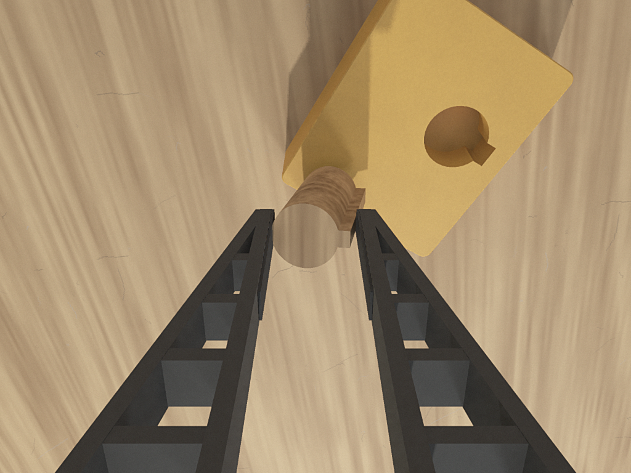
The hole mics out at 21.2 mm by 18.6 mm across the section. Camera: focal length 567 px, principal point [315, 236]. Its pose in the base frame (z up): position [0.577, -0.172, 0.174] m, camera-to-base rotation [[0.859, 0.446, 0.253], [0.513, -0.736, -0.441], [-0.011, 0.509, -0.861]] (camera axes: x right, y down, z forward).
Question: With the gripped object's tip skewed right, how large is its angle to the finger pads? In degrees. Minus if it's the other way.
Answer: +10

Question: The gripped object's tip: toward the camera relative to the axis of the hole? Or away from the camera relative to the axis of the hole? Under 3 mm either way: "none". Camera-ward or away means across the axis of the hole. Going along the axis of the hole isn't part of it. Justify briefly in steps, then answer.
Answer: Tip at [329, 193], hole at [456, 137]
Gap along the axis ≈ 3.6 mm
Pushed straight in, it lands at [329, 187]
Its miss has a component of 14.6 px away from the camera
Scale that way ≈ 3.1 px/mm
Offset = 14.6 / 3.1 = 4.7 mm
Answer: away

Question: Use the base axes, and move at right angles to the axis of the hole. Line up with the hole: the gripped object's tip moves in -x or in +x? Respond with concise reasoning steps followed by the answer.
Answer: Move right ≈ 39.5 mm, along [0.67, 0.74, 0.00]
Move away from the camera ≈ -4.7 mm, along [0.74, -0.67, 0.00]
x: 39.5 × 0.67 + -4.7 × 0.74 = 23.0 mm
Answer: +x

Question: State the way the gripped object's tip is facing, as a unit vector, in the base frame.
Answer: [0.23, -0.06, -0.97]

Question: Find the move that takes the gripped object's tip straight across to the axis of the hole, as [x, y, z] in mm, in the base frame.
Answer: [22.9, 32.6, 0.0]

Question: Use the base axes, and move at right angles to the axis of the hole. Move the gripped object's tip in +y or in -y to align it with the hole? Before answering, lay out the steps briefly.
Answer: Move right ≈ 39.5 mm, along [0.67, 0.74, 0.00]
Move away from the camera ≈ -4.7 mm, along [0.74, -0.67, 0.00]
y: 39.5 × 0.74 + -4.7 × -0.67 = 32.4 mm
Answer: +y

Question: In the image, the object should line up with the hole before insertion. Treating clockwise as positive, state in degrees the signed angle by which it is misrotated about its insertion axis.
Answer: -31°

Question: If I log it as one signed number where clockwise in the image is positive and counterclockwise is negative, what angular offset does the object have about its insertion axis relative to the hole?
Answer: -31°

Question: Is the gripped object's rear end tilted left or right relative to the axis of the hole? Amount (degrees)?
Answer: left, 6 degrees

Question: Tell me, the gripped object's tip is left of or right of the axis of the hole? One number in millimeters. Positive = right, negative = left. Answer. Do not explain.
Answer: -39.5

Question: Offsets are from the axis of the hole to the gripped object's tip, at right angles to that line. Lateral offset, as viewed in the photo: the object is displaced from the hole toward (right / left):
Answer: Left

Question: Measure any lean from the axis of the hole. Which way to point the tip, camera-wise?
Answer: Toward the camera.

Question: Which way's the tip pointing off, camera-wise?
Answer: Away from the camera.

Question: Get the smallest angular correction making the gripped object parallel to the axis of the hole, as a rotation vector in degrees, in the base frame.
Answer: [4, 13, 0]
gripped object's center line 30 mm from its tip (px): [310, 226]
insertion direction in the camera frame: [0.01, -0.51, 0.86]
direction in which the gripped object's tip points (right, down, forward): [0.18, -0.35, 0.92]
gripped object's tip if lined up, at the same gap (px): [459, 141]
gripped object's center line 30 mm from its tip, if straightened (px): [330, 245]
